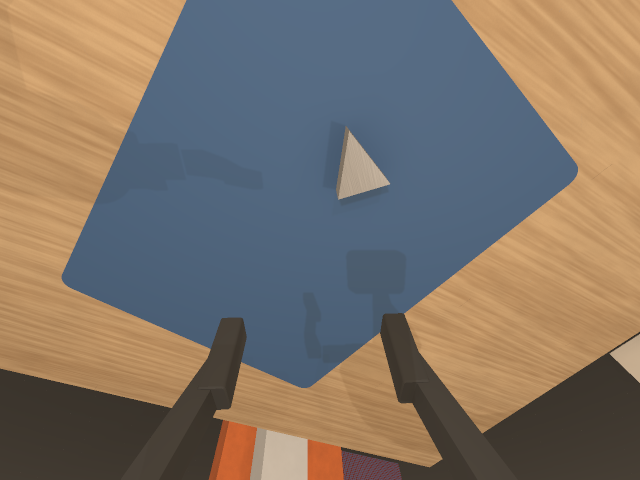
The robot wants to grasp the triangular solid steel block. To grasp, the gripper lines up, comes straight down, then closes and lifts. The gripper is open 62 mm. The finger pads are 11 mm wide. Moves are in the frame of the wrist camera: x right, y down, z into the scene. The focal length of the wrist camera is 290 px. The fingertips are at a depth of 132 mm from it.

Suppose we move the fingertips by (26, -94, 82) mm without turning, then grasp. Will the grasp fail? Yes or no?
Yes

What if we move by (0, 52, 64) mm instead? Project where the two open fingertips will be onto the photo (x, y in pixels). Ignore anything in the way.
(269, 376) and (361, 373)

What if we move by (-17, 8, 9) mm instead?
(214, 339) and (342, 335)

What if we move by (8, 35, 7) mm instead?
(265, 396) and (394, 392)

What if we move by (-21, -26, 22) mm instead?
(217, 265) and (334, 263)
